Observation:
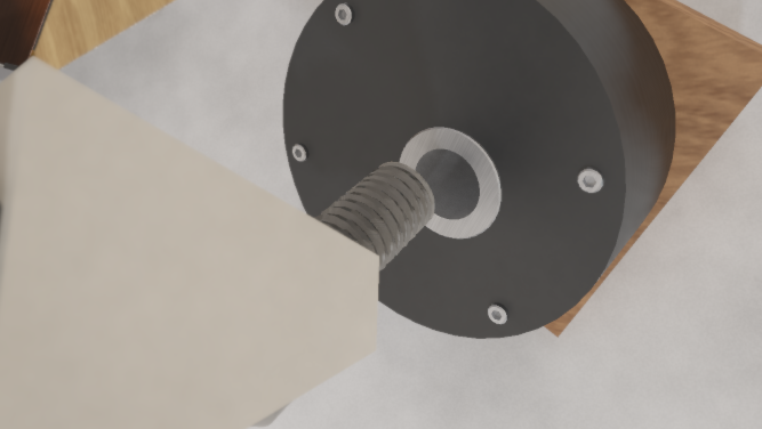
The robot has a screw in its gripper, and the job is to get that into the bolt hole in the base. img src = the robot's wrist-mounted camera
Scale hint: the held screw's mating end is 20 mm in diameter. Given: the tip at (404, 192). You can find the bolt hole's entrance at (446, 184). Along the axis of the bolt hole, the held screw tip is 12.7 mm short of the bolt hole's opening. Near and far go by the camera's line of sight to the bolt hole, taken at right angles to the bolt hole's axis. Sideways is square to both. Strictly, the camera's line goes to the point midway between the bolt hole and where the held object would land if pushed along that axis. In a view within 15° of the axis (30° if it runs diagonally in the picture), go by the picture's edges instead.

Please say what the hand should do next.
Swing the screw's rear end 8° toward the top of the picture and 8° nearer to the camera, pivoting on its tip. Shift the screw 3.9 mm toward the bottom of the picture and 3.1 mm nearer to the camera. Then push it straight in.
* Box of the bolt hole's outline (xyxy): [414, 148, 479, 219]
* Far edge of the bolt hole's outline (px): (421, 199)
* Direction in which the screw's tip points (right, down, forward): [0.60, -0.49, 0.63]
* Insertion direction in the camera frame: [0.61, -0.31, 0.73]
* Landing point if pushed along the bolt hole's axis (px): (430, 177)
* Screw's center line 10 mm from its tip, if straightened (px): (382, 206)
